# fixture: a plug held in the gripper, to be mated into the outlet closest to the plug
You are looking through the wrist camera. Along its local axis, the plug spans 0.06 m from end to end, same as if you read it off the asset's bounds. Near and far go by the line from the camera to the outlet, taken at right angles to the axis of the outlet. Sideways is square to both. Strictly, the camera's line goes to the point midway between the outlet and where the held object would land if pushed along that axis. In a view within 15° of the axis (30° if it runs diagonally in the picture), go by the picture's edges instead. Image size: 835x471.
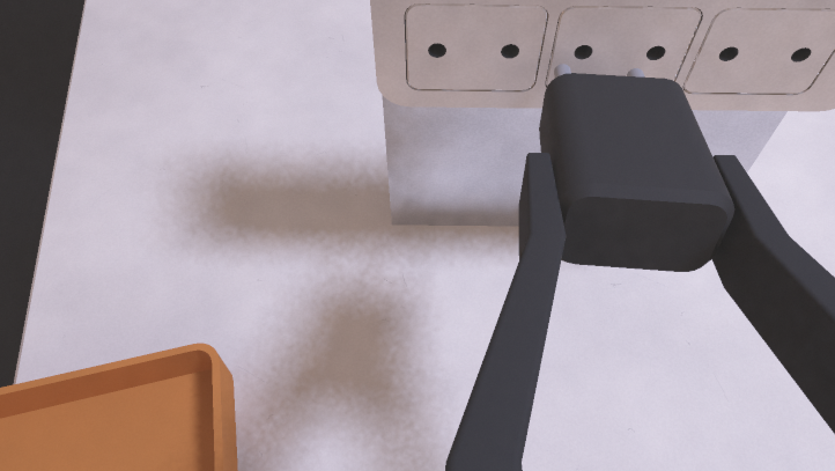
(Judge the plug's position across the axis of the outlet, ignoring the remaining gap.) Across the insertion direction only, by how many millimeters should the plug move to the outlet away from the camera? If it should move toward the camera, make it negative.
-2.1 mm

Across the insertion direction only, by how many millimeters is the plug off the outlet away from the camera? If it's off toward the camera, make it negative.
+2.1 mm

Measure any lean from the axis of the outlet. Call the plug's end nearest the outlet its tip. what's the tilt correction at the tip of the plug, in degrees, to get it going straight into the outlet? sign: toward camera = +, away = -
+12°

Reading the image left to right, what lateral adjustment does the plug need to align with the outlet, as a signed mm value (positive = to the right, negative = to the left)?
+6.4 mm

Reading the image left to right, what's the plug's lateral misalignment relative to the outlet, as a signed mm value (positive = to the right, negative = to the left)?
-6.4 mm

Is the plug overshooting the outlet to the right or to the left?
left
